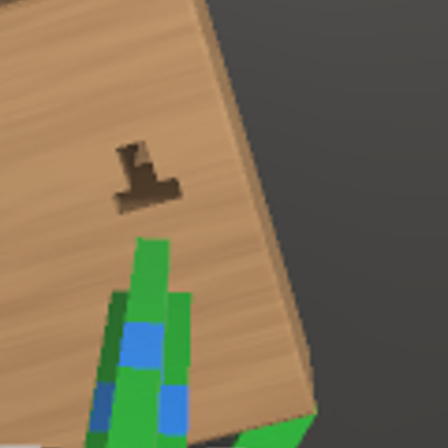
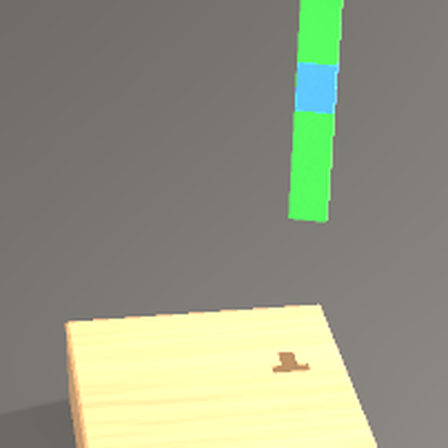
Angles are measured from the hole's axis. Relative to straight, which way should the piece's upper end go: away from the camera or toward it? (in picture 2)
Its upper end should go toward the camera.
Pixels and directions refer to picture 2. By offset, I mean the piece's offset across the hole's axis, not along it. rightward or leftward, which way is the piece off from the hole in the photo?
rightward
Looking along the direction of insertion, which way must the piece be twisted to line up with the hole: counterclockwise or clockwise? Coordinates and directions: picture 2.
counterclockwise
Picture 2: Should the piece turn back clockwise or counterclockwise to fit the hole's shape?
counterclockwise
